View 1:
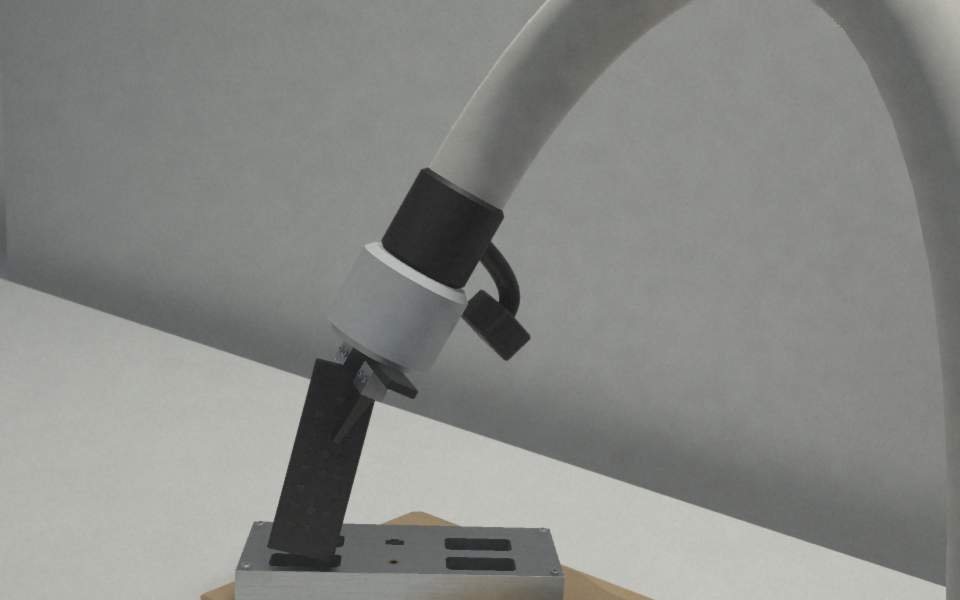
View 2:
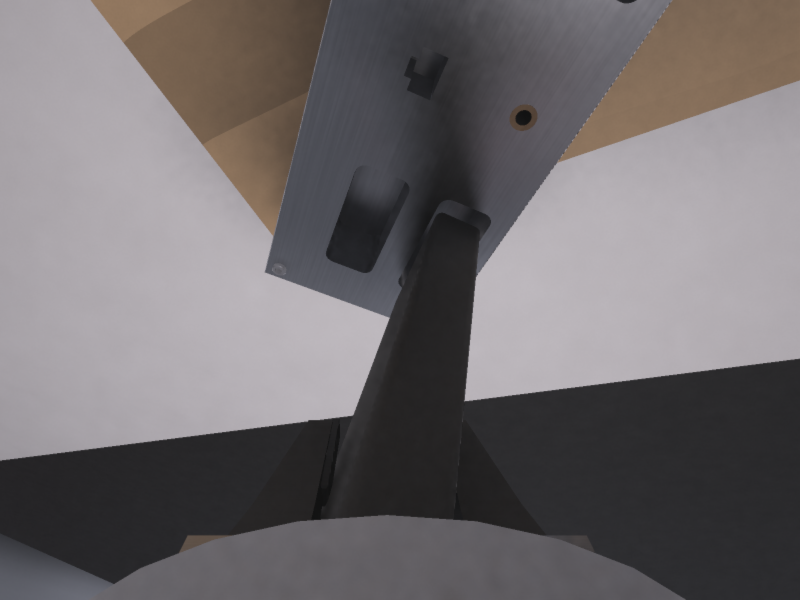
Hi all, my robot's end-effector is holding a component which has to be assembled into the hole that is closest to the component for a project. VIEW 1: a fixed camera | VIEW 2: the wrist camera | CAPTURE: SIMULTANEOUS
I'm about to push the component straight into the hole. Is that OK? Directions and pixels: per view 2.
No. Swing the component's rear end 3° to the right and 15° away from the viewer, pivoting on its leading end. Shift the component 1 mm to the right and 3 mm toward the viewer. Then slide it straight in.
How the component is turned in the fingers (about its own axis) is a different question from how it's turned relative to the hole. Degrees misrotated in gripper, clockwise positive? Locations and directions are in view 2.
+21°
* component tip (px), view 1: (300, 551)
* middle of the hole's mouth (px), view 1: (305, 560)
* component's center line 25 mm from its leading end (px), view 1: (310, 513)
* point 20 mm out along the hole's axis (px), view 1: (306, 530)
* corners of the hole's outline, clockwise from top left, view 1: (271, 553), (342, 554), (340, 567), (267, 566)
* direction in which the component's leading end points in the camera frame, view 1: [-0.26, 0.97, 0.03]
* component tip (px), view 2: (435, 270)
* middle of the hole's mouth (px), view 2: (441, 254)
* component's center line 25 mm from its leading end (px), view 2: (426, 304)
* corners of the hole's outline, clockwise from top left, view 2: (443, 196), (495, 217), (439, 301), (395, 285)
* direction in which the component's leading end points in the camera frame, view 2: [0.20, -0.49, 0.85]
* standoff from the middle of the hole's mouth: 6 mm
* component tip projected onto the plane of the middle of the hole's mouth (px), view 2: (436, 260)
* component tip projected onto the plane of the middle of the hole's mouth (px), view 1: (300, 559)
